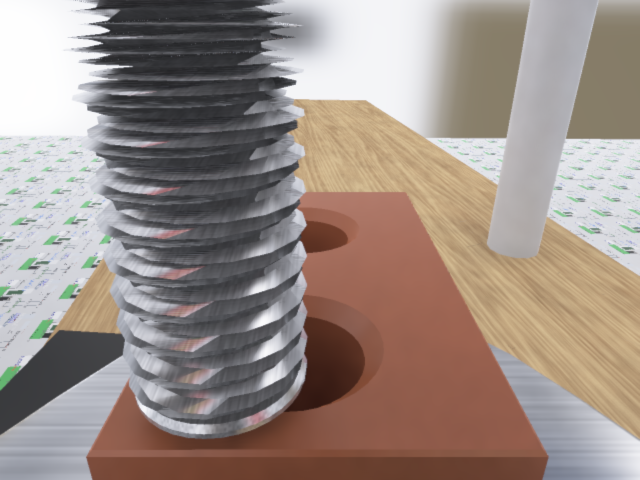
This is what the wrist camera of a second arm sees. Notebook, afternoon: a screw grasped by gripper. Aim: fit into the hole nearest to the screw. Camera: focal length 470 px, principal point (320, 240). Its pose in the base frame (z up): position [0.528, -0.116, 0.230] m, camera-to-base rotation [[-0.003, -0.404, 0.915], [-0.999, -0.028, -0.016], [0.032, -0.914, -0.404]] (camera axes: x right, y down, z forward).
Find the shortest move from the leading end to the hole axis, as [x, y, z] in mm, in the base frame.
[7.8, -5.8, 0.2]
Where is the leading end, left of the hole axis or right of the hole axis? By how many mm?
Left, 6.9 mm
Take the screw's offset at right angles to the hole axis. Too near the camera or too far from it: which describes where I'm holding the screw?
Too near the camera.
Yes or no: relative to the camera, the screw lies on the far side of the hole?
No
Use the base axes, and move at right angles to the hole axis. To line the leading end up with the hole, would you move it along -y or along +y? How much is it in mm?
-y, 5.8 mm
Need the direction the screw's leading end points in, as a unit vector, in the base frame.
[0.00, -0.03, -1.00]
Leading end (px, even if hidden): (223, 377)
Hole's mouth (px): (289, 342)
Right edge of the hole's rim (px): (363, 335)
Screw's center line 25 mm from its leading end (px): (194, 101)
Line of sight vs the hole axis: 54°
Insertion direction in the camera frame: [0.00, 0.91, 0.41]
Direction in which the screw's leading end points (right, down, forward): [0.00, 0.91, 0.41]
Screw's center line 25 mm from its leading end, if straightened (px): (194, 101)
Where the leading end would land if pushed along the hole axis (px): (224, 392)
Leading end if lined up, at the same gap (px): (289, 329)
